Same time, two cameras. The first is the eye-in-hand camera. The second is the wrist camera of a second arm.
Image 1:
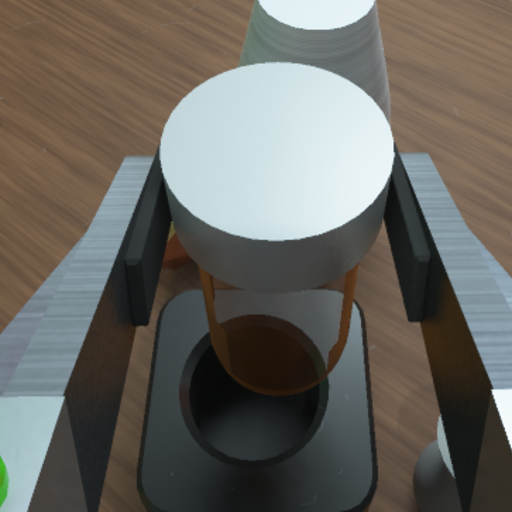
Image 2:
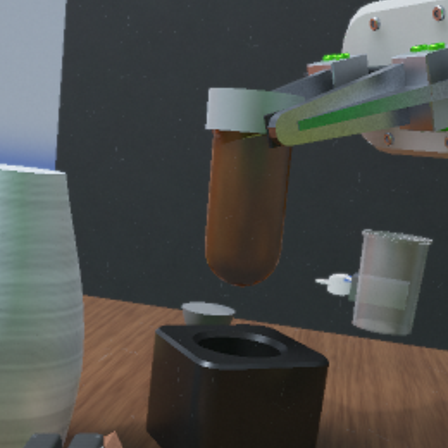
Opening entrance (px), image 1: [254, 385]
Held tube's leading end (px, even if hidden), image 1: [279, 350]
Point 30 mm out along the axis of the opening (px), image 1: [249, 327]
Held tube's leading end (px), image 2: [239, 284]
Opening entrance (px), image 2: [240, 343]
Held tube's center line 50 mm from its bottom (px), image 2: [253, 138]
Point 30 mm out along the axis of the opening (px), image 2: [250, 258]
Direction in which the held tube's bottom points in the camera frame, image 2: [-0.09, 0.97, 0.23]
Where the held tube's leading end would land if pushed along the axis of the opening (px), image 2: [232, 338]
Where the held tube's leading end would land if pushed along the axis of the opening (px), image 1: [280, 385]

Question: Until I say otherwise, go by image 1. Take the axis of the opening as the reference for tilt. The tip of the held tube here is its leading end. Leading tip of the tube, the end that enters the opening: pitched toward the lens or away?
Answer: Toward the lens

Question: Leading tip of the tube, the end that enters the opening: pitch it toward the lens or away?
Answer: Away

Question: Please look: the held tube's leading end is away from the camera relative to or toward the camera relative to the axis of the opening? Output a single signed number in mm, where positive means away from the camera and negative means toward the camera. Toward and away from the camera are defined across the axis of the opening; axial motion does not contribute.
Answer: 0

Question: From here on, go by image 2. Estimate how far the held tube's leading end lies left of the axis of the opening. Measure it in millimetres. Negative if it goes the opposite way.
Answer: 3

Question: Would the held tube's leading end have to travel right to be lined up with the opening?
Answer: Yes
